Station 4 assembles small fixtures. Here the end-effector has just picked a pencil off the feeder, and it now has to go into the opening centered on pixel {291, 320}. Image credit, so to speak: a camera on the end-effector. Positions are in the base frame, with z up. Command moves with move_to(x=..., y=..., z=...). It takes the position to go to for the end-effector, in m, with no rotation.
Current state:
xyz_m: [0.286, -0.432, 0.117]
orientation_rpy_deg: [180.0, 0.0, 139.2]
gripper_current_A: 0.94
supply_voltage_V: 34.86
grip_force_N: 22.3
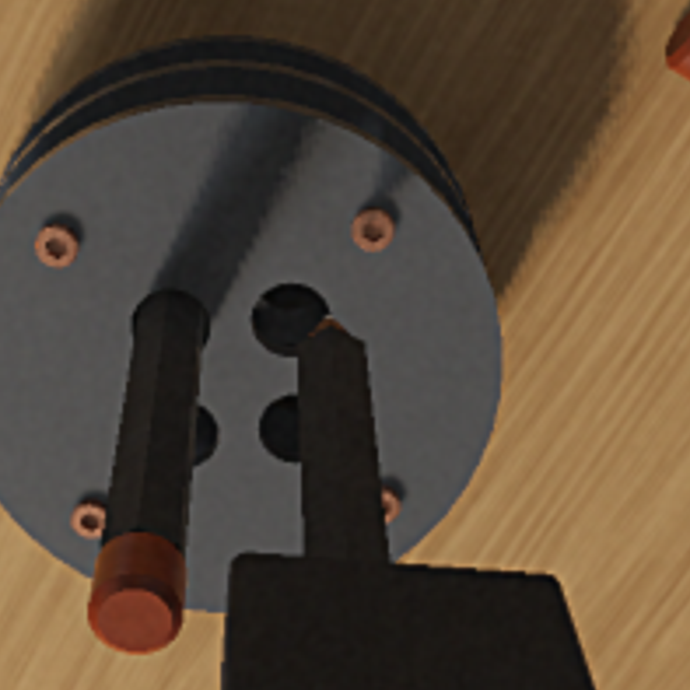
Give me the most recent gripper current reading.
0.94 A
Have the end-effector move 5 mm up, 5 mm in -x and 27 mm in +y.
move_to(x=0.281, y=-0.405, z=0.122)
